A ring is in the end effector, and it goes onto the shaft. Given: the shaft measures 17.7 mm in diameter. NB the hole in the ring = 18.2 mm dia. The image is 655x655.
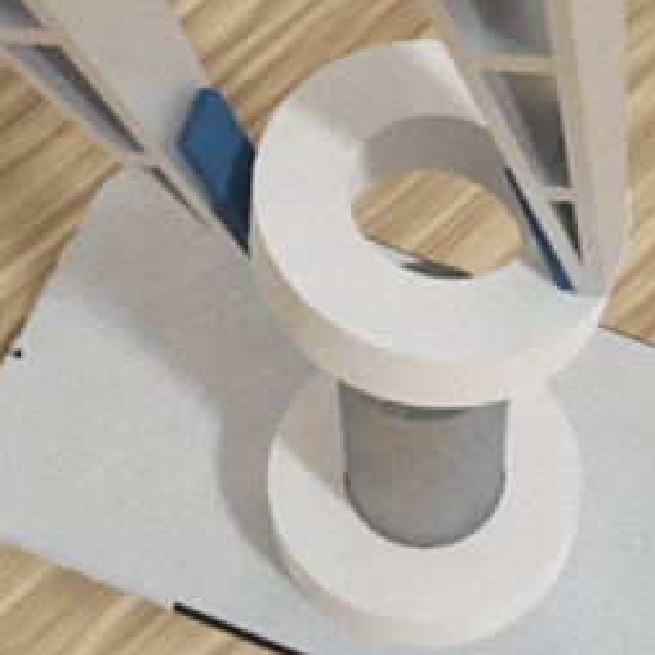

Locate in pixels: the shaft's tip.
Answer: [423, 340]
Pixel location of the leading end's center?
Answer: [431, 248]
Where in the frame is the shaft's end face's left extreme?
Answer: [334, 340]
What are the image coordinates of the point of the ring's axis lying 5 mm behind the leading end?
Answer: [438, 218]
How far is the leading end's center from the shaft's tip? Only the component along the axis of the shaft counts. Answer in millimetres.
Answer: 5.2 mm
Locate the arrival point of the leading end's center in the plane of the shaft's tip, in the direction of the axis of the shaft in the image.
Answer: [431, 276]
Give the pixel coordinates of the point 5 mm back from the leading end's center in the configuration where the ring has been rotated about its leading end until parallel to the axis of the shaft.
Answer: [431, 220]
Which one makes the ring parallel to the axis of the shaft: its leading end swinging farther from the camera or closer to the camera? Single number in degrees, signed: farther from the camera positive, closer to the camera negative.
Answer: 2
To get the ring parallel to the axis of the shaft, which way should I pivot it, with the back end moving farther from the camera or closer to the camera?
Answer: Closer
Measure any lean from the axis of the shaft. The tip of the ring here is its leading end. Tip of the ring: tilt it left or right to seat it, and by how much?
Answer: Right by 8°
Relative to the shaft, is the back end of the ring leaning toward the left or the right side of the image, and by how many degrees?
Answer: Toward the right side, 8 degrees
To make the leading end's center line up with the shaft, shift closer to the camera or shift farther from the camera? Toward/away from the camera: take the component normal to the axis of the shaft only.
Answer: Closer
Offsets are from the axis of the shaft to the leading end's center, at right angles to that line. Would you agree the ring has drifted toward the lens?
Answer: No
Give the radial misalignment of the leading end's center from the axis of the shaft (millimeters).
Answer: 7.2
